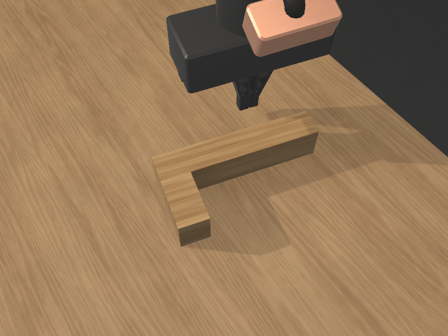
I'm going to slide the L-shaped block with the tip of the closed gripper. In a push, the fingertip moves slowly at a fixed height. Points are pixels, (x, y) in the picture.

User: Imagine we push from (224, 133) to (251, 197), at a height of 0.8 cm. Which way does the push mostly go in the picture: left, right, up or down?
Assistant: down

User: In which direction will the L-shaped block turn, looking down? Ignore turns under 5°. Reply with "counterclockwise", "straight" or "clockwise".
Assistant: clockwise
